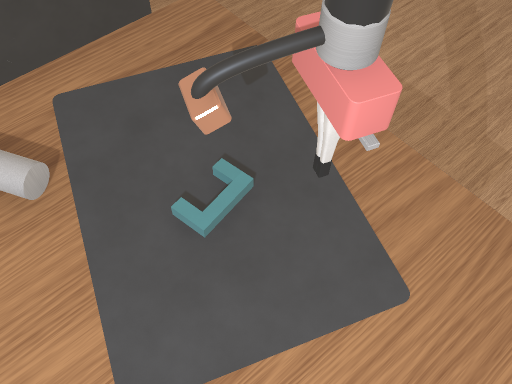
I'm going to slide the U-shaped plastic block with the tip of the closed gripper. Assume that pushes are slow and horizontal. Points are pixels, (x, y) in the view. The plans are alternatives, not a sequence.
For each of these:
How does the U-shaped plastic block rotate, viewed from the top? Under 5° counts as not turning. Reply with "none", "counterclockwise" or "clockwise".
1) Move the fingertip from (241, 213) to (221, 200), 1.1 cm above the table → none
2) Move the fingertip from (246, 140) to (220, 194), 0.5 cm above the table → none
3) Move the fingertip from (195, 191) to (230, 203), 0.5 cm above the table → none
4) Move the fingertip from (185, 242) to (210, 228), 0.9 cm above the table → counterclockwise
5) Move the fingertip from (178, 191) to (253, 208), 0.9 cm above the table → counterclockwise
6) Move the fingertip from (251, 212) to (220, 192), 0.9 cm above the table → counterclockwise
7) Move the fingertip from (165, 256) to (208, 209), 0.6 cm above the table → none
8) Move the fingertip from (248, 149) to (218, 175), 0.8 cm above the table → counterclockwise
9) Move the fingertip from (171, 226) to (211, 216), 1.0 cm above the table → counterclockwise
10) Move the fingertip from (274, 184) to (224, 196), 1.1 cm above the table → counterclockwise
